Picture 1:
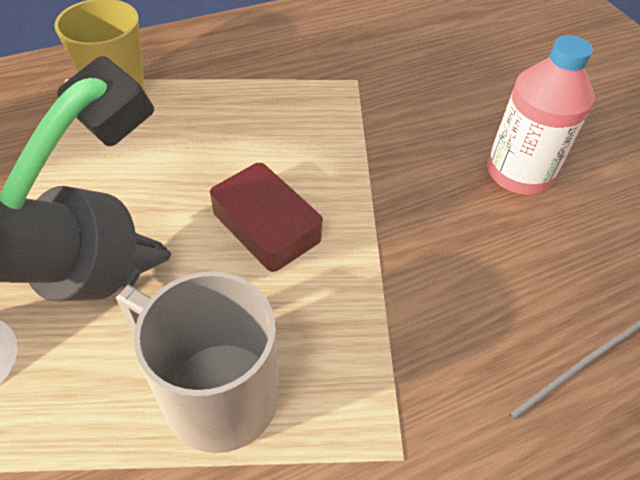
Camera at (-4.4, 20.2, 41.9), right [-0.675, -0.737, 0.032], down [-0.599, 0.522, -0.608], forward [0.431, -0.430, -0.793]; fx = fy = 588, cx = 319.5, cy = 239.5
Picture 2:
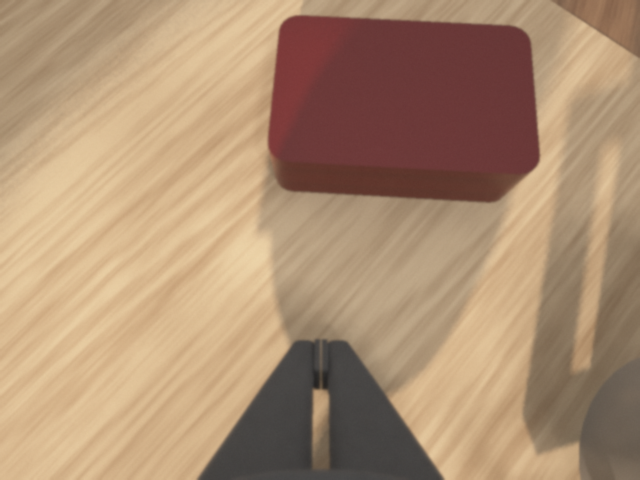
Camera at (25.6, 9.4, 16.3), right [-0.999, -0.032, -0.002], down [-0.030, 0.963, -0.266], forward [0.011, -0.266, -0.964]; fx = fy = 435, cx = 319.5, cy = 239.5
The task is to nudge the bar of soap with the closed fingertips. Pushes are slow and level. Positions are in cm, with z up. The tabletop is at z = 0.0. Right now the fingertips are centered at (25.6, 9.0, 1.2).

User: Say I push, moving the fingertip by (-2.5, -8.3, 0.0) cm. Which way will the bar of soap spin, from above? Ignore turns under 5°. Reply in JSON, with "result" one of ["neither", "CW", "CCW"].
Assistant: {"result": "neither"}
